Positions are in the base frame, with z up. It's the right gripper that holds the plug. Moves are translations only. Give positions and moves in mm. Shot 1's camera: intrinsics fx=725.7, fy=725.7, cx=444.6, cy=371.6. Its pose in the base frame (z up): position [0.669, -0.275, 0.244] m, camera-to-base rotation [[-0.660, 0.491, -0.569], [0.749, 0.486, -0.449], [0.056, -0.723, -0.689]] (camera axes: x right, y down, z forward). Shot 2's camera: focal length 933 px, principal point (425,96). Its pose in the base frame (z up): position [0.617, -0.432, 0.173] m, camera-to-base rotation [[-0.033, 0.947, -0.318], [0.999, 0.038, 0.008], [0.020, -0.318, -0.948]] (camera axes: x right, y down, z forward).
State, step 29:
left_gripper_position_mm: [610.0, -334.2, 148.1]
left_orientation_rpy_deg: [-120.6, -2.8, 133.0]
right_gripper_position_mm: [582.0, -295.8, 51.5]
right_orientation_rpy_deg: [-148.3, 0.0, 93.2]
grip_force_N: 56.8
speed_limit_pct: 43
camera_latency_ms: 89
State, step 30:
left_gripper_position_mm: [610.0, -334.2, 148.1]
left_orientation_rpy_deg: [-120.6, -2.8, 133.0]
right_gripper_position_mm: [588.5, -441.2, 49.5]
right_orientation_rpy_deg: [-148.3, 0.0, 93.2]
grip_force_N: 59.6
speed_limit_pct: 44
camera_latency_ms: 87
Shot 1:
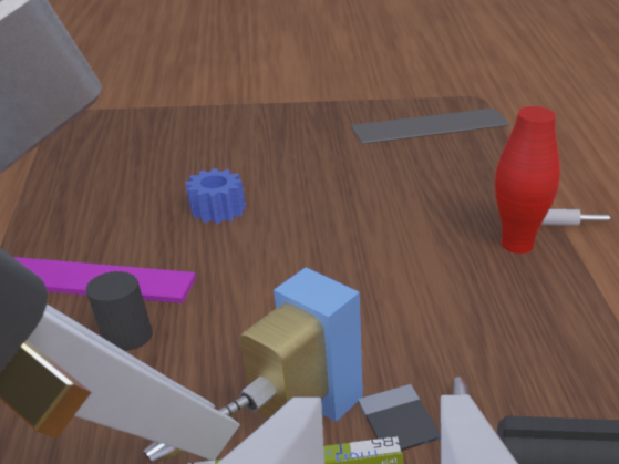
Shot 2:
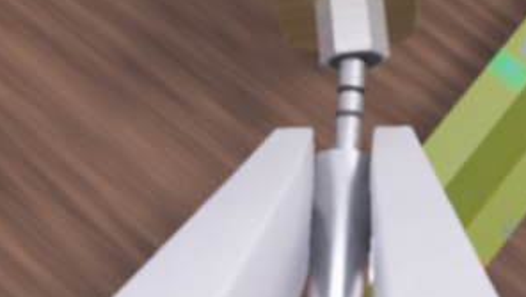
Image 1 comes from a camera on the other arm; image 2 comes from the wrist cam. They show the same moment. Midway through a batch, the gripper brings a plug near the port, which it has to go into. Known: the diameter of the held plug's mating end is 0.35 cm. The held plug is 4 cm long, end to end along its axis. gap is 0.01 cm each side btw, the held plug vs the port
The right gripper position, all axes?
[588.5, -441.2, 49.5]
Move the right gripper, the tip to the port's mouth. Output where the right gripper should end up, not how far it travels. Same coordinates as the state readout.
[588.1, -441.0, 48.3]
